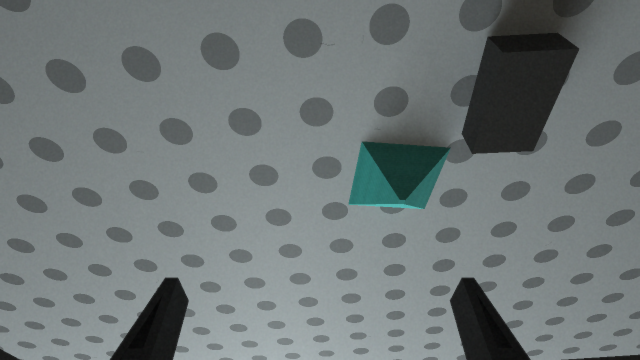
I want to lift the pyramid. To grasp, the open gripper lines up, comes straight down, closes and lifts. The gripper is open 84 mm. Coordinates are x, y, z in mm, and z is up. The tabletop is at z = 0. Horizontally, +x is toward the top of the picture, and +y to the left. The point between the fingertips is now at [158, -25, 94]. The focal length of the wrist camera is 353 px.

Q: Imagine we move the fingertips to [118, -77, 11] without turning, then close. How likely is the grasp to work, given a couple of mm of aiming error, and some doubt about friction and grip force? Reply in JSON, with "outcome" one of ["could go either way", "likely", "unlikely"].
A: {"outcome": "unlikely"}

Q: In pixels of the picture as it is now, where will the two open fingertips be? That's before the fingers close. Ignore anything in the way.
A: [337, 192] and [486, 192]

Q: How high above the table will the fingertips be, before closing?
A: 11 mm

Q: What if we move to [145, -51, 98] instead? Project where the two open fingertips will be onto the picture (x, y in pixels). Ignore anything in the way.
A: [272, 322] and [527, 322]

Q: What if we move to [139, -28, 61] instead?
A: [225, 241] and [426, 242]

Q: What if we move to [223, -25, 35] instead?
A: [181, 4] and [454, 7]

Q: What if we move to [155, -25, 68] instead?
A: [205, 229] and [433, 230]

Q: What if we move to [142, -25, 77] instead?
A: [207, 271] and [430, 271]

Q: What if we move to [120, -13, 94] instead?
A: [178, 343] and [398, 342]
